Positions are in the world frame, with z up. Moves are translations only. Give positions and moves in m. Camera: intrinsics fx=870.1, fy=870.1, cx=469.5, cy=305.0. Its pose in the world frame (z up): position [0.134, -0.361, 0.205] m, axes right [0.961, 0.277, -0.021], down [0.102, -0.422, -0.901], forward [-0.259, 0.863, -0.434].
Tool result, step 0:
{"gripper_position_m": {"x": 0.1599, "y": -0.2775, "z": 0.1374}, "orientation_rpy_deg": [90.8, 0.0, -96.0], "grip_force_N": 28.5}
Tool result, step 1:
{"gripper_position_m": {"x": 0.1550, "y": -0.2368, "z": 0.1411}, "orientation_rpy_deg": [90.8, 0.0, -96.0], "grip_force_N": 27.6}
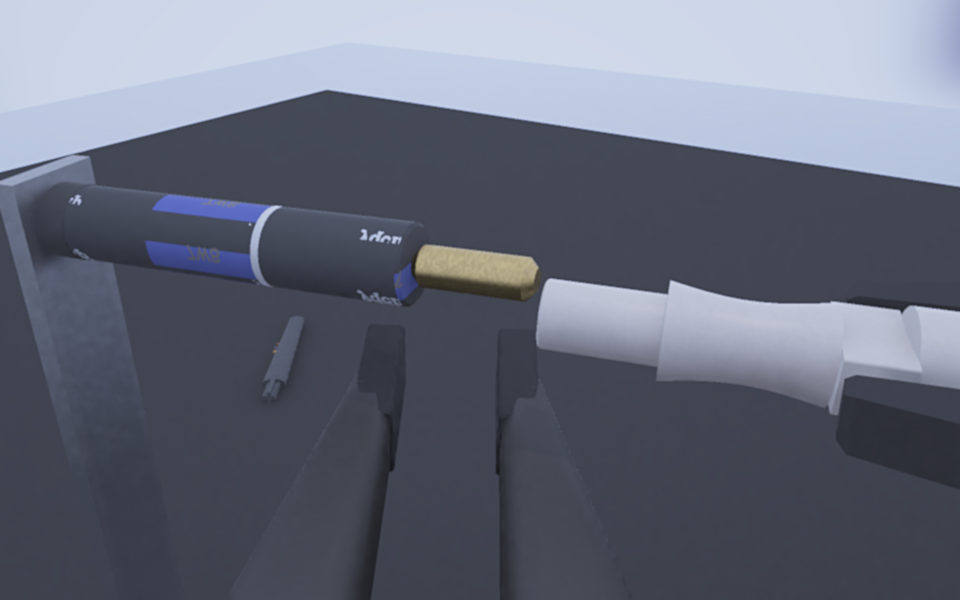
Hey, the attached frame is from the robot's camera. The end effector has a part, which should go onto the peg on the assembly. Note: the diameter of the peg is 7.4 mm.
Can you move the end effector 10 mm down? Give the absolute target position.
{"x": 0.1550, "y": -0.2368, "z": 0.1311}
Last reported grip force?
27.6 N
